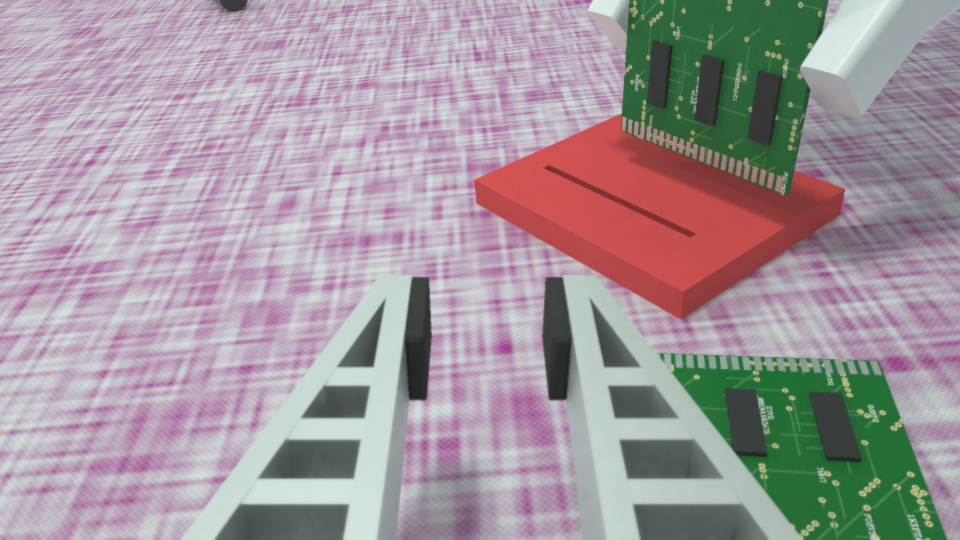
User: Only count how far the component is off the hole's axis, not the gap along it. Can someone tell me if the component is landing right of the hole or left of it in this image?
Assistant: It's landing right of it.

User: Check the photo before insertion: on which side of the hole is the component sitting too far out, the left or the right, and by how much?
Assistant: The right, 18.9 mm

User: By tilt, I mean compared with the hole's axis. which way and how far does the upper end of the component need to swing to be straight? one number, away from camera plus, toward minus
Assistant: -3°

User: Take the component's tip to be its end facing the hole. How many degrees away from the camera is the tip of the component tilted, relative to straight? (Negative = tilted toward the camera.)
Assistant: -3°

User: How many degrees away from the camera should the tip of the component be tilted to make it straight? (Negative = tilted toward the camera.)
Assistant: 3°

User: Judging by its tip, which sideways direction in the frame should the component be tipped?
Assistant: Right

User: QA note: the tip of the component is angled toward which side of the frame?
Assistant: Left
